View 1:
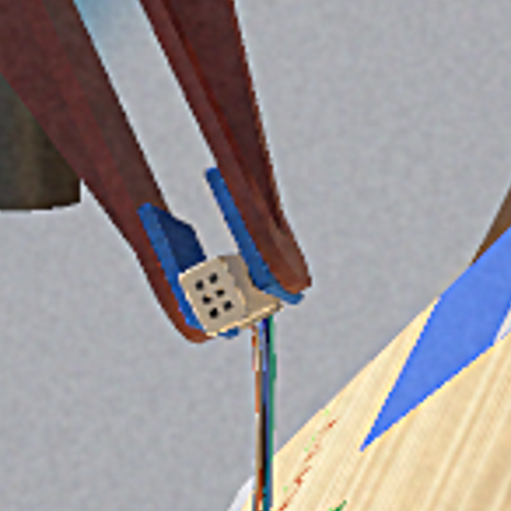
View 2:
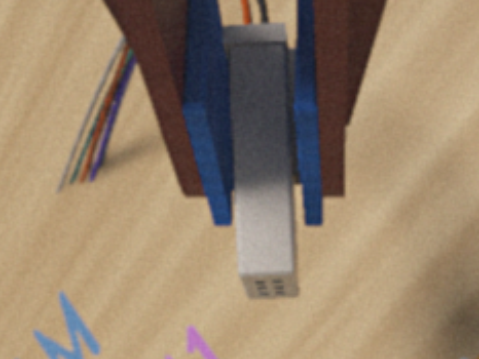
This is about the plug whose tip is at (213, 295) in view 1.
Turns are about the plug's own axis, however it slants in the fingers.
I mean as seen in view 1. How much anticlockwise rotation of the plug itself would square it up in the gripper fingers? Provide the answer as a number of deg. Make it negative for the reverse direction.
0
